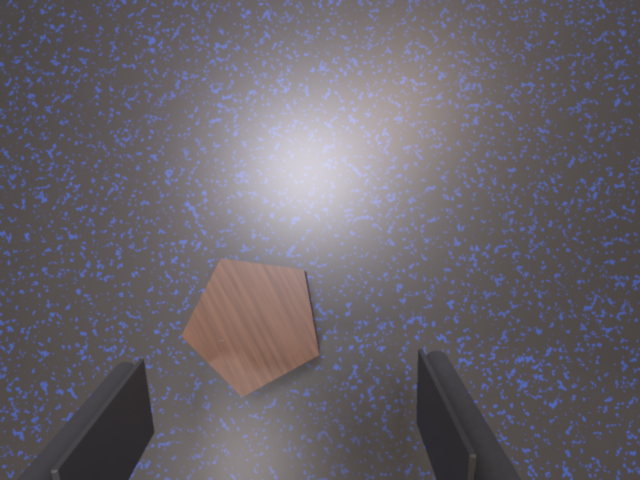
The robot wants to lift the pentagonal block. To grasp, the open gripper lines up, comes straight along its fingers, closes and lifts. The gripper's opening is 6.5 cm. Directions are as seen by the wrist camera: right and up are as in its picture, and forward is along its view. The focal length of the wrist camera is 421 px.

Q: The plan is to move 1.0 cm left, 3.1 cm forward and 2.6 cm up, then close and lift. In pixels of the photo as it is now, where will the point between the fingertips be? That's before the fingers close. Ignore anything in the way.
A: [259, 273]

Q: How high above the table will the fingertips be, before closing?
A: 2.0 cm

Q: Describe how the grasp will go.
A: It's held firmly, and lifts cleanly.
